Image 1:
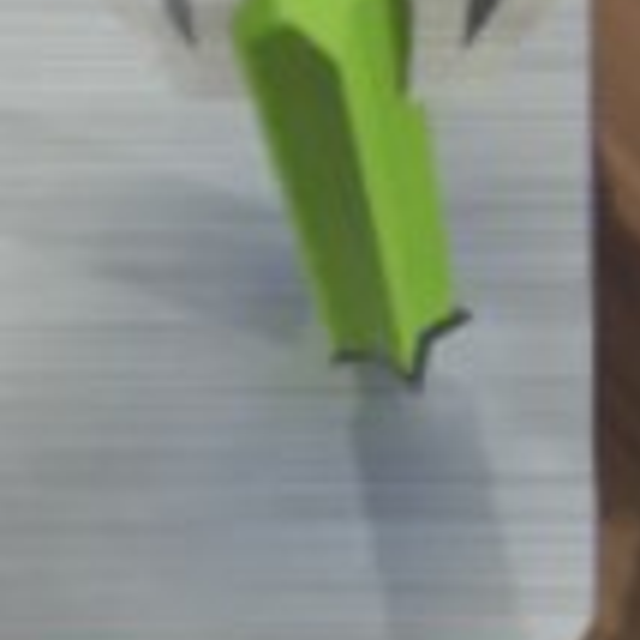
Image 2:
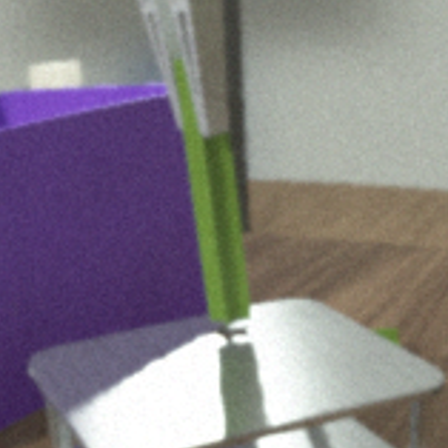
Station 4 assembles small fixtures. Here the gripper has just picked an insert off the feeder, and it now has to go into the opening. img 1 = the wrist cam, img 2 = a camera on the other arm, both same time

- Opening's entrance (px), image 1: (394, 316)
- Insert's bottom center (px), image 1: (387, 311)
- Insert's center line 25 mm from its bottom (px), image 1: (362, 205)
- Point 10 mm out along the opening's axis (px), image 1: (397, 292)
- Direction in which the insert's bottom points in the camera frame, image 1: [0.09, 0.18, 0.98]
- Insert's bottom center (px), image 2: (232, 316)
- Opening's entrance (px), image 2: (231, 332)
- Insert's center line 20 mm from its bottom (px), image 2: (222, 239)
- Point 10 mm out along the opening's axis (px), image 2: (228, 292)
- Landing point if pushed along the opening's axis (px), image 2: (233, 332)
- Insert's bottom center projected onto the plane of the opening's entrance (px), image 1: (386, 321)
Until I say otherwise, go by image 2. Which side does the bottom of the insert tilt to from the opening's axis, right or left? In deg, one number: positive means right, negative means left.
4
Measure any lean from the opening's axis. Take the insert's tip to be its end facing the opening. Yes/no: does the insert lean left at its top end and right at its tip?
yes
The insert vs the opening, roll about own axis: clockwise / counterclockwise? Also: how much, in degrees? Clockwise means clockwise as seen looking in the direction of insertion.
0 deg
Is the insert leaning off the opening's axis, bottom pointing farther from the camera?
Yes
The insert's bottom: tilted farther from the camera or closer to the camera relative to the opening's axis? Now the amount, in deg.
7 deg farther
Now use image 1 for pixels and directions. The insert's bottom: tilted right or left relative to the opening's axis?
Right
